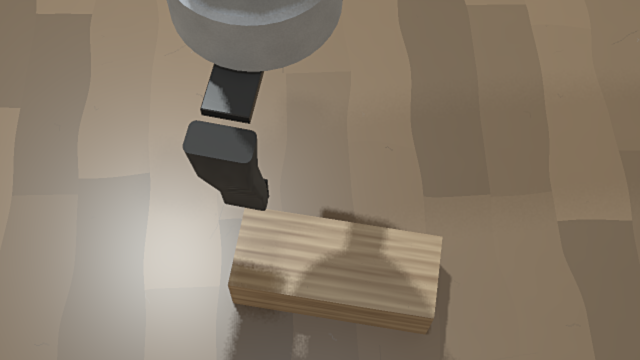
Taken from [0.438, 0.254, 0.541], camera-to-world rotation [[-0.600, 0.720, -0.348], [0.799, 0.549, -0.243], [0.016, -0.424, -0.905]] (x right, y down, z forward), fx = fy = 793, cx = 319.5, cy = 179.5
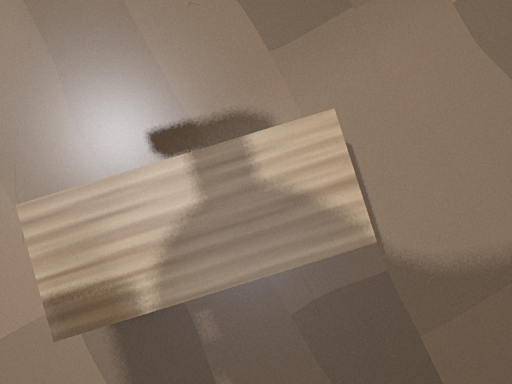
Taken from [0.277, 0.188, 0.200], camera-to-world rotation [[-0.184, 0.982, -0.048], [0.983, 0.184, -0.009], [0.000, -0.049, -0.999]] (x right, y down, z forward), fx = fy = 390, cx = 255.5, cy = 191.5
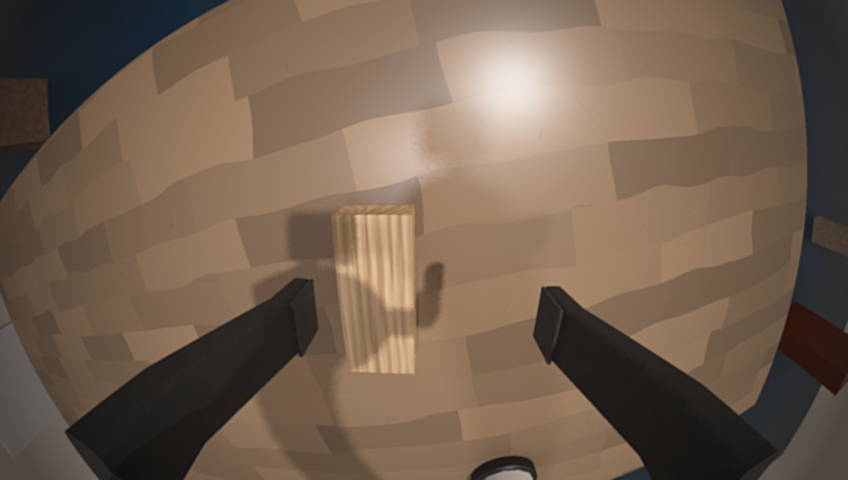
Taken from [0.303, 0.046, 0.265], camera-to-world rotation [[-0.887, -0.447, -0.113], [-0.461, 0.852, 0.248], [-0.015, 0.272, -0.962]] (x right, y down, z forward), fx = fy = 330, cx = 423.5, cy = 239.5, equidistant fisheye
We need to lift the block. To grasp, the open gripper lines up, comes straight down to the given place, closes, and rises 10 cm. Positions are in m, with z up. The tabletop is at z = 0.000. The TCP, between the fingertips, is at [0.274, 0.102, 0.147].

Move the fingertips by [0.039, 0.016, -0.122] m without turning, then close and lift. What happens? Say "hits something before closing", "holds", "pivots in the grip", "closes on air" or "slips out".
holds

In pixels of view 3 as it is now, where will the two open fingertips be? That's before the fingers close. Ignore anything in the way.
[314, 227] and [432, 230]

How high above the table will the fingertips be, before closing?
0.025 m
